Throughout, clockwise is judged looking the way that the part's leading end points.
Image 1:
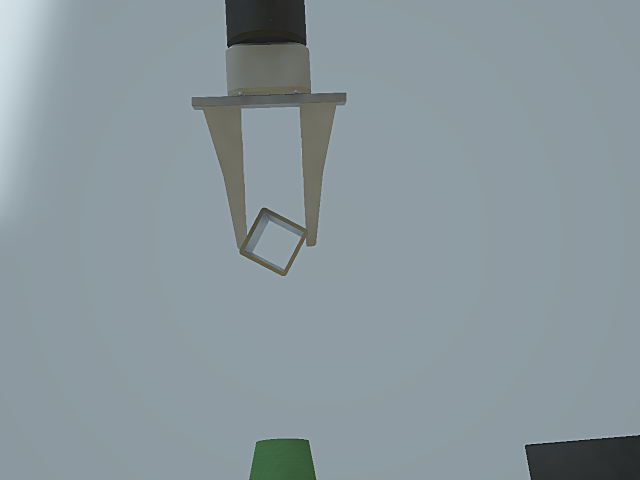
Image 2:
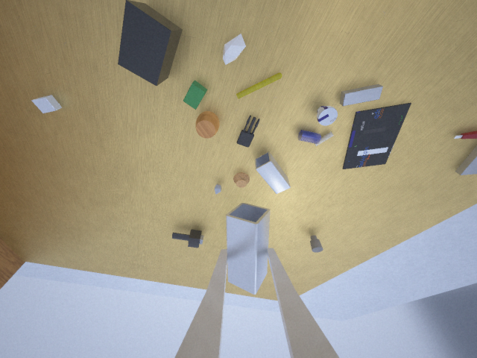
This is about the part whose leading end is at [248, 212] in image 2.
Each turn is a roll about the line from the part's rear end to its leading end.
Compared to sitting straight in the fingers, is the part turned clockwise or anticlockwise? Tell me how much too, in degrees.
anticlockwise, 30.5 deg

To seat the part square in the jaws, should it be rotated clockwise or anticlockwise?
clockwise

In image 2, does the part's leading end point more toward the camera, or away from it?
toward
